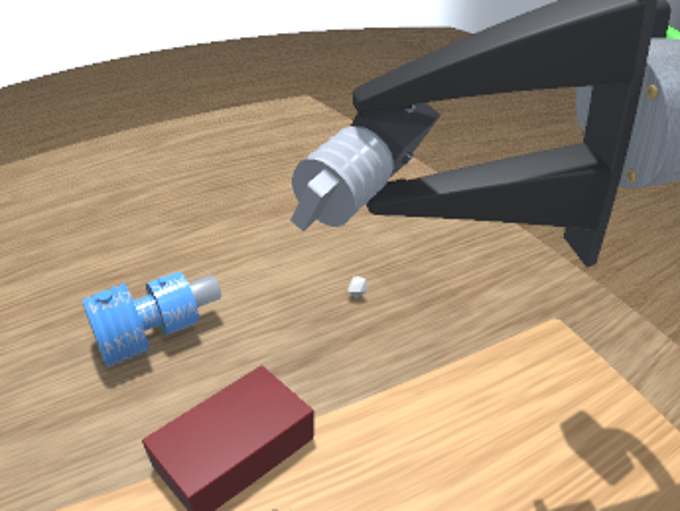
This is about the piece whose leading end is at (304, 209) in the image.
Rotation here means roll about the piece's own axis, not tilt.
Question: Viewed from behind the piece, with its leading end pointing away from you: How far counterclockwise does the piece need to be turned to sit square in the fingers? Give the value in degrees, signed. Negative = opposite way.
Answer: -31.4

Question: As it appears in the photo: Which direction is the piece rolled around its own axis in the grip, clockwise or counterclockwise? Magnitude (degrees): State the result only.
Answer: 31.4° clockwise

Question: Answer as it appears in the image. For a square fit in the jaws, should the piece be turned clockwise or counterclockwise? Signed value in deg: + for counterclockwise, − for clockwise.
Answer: 31.4

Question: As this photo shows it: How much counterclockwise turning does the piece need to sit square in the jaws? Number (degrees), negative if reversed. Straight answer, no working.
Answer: 31.4
